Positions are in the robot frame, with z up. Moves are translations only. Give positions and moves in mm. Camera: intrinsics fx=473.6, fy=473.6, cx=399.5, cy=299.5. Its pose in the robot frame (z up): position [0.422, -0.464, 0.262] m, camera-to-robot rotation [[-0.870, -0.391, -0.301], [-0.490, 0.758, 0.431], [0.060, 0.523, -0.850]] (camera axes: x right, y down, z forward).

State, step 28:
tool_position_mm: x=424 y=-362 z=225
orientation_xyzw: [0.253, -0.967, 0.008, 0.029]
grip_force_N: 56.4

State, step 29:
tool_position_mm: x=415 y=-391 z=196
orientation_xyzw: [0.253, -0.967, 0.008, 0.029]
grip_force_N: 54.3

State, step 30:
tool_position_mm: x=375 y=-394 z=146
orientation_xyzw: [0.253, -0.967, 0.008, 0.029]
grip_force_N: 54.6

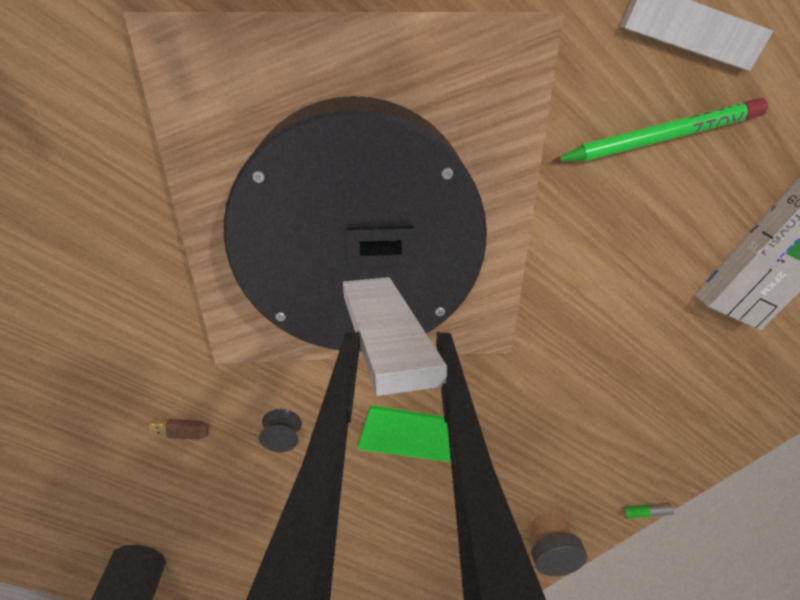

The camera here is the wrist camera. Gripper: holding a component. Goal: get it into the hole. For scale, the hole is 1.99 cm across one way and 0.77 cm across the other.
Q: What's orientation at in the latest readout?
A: [0.253, -0.967, 0.008, 0.029]
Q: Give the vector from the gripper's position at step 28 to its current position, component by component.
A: x=-49 y=-32 z=-79
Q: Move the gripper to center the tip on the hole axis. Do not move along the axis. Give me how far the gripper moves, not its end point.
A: x=-7 y=-1 z=0
